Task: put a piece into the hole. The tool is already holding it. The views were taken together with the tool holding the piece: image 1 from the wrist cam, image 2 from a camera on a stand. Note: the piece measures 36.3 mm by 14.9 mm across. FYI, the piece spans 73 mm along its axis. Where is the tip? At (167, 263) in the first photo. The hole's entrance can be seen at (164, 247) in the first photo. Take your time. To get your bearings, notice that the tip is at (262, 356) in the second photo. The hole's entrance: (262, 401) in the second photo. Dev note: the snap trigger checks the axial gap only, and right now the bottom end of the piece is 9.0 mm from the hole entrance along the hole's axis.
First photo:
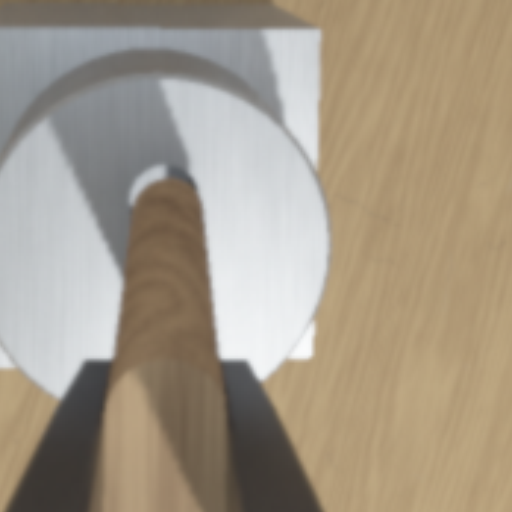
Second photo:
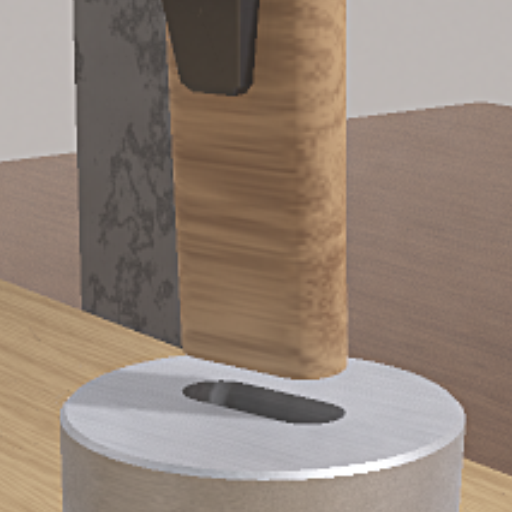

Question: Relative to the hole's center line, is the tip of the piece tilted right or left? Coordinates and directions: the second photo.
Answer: Right

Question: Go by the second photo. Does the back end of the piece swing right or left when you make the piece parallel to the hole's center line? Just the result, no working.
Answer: Right

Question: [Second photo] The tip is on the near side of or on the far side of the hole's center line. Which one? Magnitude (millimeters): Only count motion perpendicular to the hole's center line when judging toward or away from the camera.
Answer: Far side, 0.1 mm

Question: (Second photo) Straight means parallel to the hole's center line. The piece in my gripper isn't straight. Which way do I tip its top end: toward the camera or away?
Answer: Away from the camera.

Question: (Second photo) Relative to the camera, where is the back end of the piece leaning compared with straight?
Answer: Toward the camera

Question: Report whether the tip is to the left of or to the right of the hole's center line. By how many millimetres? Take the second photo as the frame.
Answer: 0.0 mm
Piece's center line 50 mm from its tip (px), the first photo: (165, 396)
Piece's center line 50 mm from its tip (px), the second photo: (255, 93)
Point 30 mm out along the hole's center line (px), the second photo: (264, 249)
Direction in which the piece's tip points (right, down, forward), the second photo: [0.06, 0.88, 0.46]
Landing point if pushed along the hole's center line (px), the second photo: (262, 401)
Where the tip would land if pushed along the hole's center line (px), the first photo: (164, 246)
